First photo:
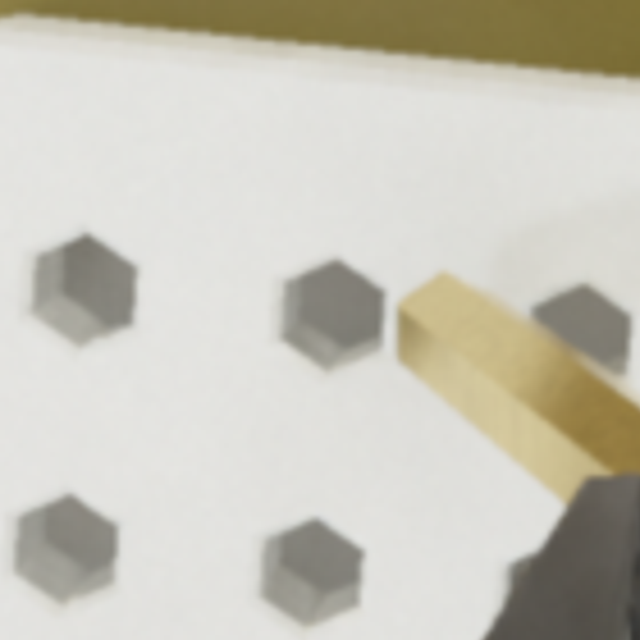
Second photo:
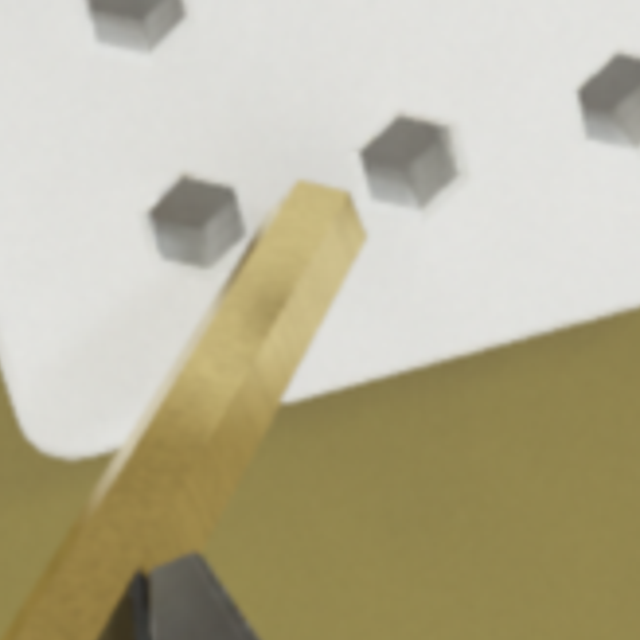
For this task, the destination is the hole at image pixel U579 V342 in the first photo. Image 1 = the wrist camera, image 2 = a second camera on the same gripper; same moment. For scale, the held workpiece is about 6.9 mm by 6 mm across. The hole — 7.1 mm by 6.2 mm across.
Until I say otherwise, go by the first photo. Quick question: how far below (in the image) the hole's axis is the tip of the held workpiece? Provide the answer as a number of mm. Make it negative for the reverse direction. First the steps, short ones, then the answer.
Tip at [443, 325], hole at [579, 342]
Gap along the axis ≈ 3.2 mm
Pushed straight in, it lands at [449, 316]
Its miss has a component of 26.5 px toward the top of the picture
Scale that way ≈ 16.53 px/mm
Offset = 26.5 / 16.53 = 1.6 mm
Answer: -1.6
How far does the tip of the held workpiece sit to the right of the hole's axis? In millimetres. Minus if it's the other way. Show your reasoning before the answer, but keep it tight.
Tip at [443, 325], hole at [579, 342]
Gap along the axis ≈ 3.2 mm
Pushed straight in, it lands at [449, 316]
Its miss has a component of 129.2 px left
Scale that way ≈ 16.83 px/mm
Offset = 129.2 / 16.83 = 7.7 mm
Answer: -7.7
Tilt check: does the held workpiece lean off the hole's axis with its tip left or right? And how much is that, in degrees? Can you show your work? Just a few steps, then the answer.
Tip at [443, 325]
30 mm back along its center line: [612, 454]
If it were straight, that would be at [375, 434]
The difference has a component of 232.3 px right
At about 20.93 px/mm, that's 232.3 / 20.93 = 11.1 mm
Its rear end leans asin(11.1 / 30) = 22° that way, so its tip points left
Answer: 22° left
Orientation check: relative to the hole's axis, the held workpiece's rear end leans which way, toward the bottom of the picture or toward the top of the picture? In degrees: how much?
3° down
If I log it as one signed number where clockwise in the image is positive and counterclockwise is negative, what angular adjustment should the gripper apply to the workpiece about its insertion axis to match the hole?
7°
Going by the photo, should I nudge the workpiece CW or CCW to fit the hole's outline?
Nudge it 7° CW.
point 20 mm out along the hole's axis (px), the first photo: [557, 410]
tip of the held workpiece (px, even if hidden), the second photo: [318, 222]
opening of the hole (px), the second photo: [197, 226]
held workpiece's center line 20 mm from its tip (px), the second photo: [235, 367]
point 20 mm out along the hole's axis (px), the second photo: [224, 348]
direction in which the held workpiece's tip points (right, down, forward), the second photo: [0.34, -0.50, 0.80]
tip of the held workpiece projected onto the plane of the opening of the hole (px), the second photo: [312, 205]
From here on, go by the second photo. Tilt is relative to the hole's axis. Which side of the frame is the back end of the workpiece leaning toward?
Left
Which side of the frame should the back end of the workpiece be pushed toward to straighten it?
Right
